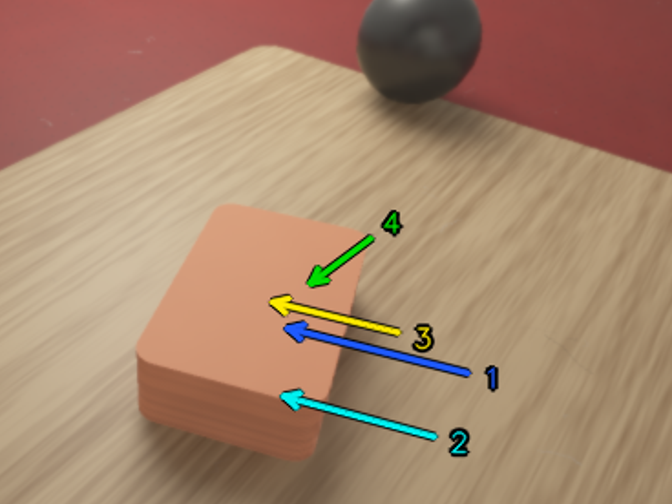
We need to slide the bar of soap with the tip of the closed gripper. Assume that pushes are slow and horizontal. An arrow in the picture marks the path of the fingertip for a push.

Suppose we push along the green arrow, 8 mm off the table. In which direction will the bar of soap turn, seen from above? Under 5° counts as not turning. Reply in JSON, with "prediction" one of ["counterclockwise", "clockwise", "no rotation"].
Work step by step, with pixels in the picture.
The push goes from [370, 238] to [311, 283].
In the picture, it goes mostly left.
The center of mass is at [259, 317]. Projected to the push's height, it's at [258, 327].
The push's line passes through the center of mass.
Pushing left, through the center of mass, slides it with almost no turn.
Answer: {"prediction": "no rotation"}
